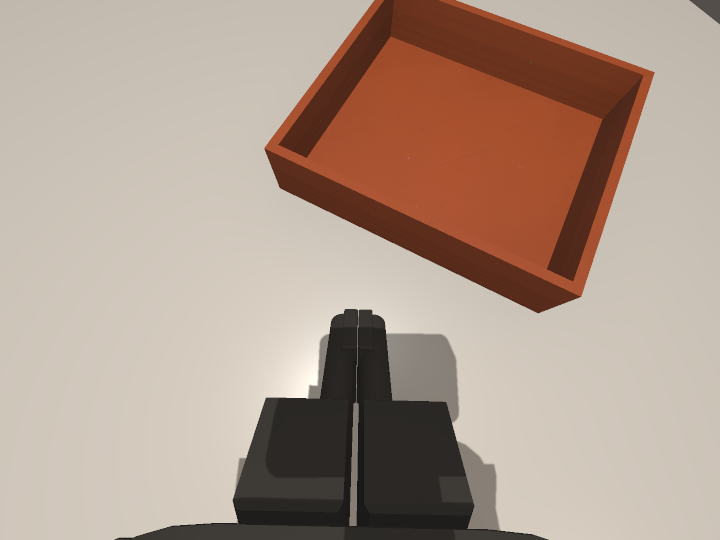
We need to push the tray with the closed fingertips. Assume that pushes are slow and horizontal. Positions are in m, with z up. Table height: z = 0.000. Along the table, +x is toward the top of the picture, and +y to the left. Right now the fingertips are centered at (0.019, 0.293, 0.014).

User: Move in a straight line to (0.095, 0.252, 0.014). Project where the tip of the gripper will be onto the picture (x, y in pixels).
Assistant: (450, 160)

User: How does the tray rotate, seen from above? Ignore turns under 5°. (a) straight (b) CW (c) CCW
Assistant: a

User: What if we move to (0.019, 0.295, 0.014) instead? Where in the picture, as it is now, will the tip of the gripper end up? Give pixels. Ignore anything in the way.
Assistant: (350, 336)

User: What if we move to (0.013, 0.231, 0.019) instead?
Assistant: (535, 351)

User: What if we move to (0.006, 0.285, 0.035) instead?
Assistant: (383, 369)
